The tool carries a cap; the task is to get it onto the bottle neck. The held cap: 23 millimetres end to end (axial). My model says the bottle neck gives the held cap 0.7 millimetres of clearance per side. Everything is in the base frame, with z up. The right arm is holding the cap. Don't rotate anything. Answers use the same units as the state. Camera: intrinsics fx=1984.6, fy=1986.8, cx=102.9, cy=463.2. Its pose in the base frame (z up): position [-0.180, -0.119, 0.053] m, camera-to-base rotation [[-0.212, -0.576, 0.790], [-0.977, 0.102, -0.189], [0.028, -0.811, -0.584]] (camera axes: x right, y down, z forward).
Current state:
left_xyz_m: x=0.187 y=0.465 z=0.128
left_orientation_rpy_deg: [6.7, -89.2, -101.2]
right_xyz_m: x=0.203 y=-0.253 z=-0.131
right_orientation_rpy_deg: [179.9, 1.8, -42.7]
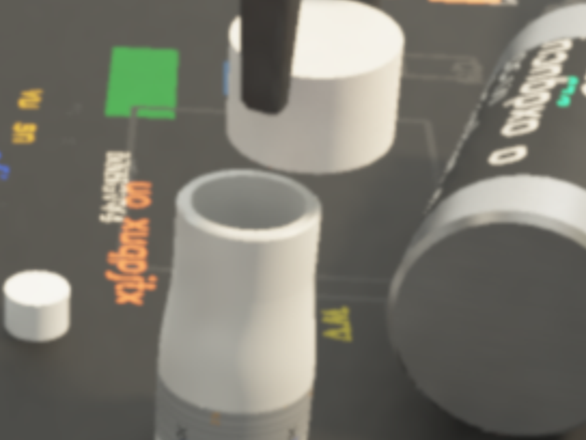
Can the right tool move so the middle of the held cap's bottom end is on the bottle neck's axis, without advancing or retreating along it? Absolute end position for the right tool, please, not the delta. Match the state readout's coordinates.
x=0.197 y=-0.238 z=-0.131
